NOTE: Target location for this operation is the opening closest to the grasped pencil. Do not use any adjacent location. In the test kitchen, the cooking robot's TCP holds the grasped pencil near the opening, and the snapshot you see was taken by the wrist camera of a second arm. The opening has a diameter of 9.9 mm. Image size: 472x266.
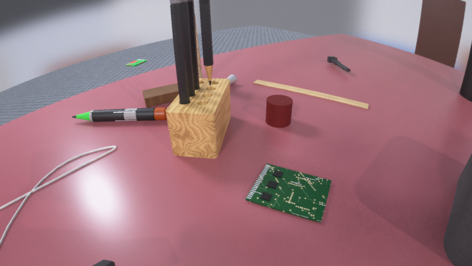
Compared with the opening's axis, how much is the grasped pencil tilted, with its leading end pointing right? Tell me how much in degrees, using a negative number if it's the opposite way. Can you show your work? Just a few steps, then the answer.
Leading end at [210, 85]
50 mm back along its center line: [206, 33]
If it were straight, that would be at [207, 32]
The difference has a component of 0.8 px left
At about 1.15 px/mm, that's 0.8 / 1.15 = 0.7 mm
Its top leans asin(0.7 / 50) = 1° that way, so its leading end points right
Answer: 1
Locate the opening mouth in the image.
[207, 94]
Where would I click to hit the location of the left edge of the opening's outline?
[202, 95]
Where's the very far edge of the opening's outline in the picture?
[207, 92]
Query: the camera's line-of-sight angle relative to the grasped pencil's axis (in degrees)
68°
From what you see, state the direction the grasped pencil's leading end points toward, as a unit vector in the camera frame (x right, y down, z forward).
[0.03, 0.83, 0.55]
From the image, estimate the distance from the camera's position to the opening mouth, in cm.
24.3 cm
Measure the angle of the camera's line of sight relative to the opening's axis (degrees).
67°
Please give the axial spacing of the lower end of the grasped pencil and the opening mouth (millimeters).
8.9 mm
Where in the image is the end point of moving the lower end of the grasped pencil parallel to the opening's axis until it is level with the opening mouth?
[210, 94]
